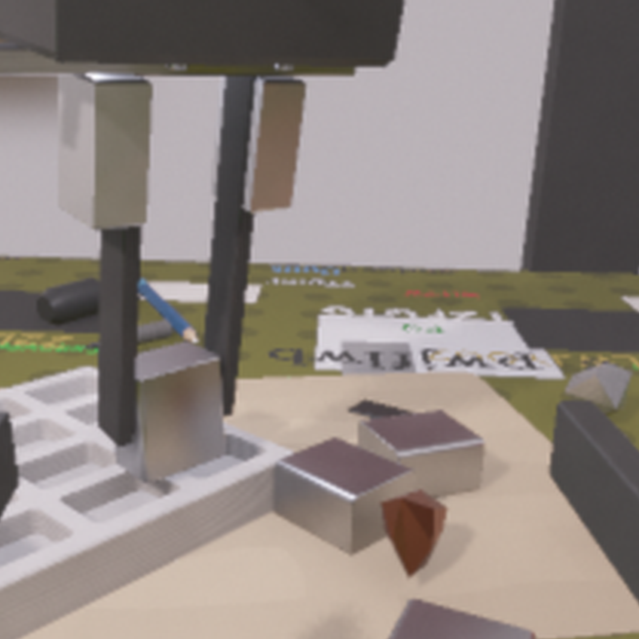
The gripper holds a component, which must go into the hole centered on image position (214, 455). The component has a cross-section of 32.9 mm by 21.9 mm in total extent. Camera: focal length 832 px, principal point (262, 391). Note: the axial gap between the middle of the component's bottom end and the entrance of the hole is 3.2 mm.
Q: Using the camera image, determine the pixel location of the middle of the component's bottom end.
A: (171, 458)

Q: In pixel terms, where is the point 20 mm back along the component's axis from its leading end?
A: (166, 405)

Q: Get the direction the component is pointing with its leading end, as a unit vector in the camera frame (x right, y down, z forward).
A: [0.03, 0.93, 0.37]

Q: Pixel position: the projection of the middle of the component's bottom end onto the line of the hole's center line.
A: (214, 446)

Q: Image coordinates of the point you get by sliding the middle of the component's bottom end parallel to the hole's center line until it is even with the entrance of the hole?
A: (171, 467)

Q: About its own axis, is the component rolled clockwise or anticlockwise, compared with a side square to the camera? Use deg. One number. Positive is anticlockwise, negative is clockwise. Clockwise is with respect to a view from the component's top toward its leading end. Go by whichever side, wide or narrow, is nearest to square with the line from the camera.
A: 30

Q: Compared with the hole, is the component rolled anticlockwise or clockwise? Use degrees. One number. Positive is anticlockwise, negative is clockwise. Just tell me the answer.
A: -8

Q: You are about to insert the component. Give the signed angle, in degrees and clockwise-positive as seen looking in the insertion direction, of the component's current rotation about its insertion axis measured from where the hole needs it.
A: +8°

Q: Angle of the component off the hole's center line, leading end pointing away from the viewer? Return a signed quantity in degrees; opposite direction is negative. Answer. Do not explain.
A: 0

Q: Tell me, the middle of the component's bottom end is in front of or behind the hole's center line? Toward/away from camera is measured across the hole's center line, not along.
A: in front
